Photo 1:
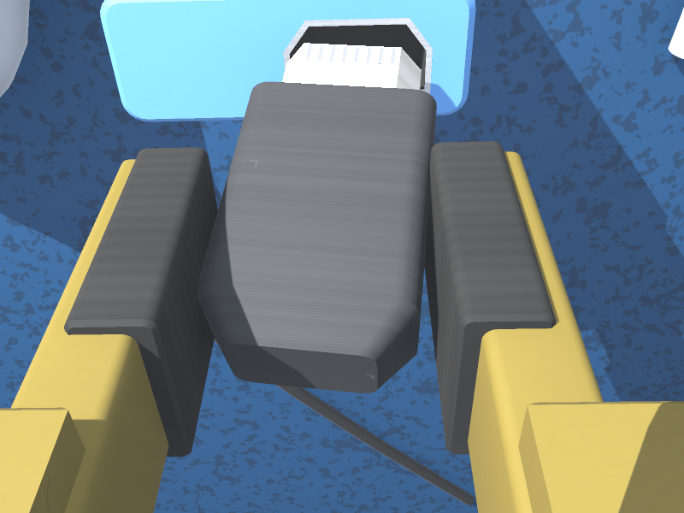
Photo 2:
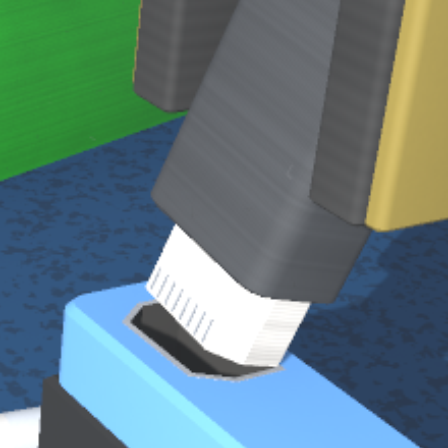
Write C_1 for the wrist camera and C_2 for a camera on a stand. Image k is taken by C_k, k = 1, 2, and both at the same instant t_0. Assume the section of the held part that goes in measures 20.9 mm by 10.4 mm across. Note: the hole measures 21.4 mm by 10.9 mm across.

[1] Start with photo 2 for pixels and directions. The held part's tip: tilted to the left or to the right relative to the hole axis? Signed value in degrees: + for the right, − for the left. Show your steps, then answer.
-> Tip at (203, 321)
30 mm back along its center line: (303, 119)
If it were straight, that would be at (231, 105)
The difference has a component of 73.5 px to the right
At about 8.15 px/mm, that's 73.5 / 8.15 = 9.0 mm
Its back end leans asin(9.0 / 30) = 17° that way, so its tip points to the left
Final answer: -17
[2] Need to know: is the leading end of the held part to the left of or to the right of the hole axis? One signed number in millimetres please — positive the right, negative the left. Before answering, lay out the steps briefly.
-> Tip at (203, 321), hole at (194, 339)
Gap along the axis ≈ 2.8 mm
Pushed straight in, it lands at (201, 340)
Its miss has a component of 7.0 px to the right
Scale that way ≈ 7.55 px/mm
Offset = 7.0 / 7.55 = 0.9 mm
Final answer: +0.9
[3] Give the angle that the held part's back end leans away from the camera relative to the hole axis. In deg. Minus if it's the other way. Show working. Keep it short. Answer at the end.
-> If it were straight, the held part would be seen about 63° from end-on
It's seen about 68° from end-on
Its back end leans 68 - 63 = 5° further from the camera, so its tip points nearer to the camera
Final answer: +5
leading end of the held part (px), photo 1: (353, 70)
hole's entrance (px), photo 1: (357, 59)
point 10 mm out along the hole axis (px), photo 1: (358, 88)
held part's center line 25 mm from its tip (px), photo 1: (331, 197)
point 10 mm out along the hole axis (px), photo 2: (202, 271)
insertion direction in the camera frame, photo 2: [-0.08, 0.87, 0.48]
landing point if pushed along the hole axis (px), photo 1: (353, 63)
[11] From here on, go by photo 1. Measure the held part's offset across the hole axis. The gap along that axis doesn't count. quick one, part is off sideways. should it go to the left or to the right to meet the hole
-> to the right
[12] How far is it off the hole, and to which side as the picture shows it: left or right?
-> 0.7 mm to the left
